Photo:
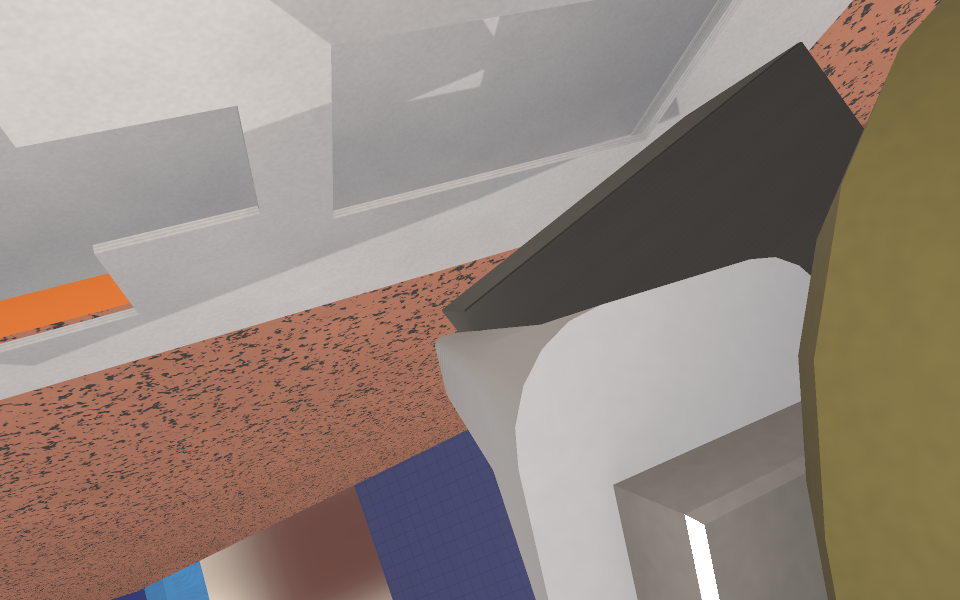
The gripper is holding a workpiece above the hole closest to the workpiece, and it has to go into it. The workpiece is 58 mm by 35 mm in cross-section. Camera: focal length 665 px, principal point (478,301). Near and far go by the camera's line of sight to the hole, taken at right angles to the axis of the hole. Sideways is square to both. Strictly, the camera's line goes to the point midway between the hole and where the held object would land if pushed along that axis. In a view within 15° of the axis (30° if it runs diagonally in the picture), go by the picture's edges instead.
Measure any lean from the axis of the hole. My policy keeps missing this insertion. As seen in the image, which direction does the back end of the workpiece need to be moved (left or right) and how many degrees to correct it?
Left, 10 degrees
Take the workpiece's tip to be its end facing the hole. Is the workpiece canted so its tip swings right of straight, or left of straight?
Left
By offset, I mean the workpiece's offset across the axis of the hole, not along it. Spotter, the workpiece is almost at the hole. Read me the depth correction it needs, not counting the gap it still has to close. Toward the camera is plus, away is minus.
+7.9 mm
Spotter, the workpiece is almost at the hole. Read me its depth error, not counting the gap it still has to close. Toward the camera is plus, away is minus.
-7.9 mm
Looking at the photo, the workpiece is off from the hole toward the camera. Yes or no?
No
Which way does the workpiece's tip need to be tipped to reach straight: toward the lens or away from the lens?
Away from the lens, by 24°.
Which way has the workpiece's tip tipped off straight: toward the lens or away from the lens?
Toward the lens, by 24°.
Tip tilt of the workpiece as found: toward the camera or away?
As found, the tip is tilted 24° toward the camera.
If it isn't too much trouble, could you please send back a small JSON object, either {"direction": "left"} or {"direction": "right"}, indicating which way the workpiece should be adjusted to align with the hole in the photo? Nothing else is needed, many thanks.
{"direction": "left"}
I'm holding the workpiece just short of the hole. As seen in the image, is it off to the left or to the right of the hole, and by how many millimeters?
To the right, 2.6 mm
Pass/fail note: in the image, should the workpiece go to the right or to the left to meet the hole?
To the left
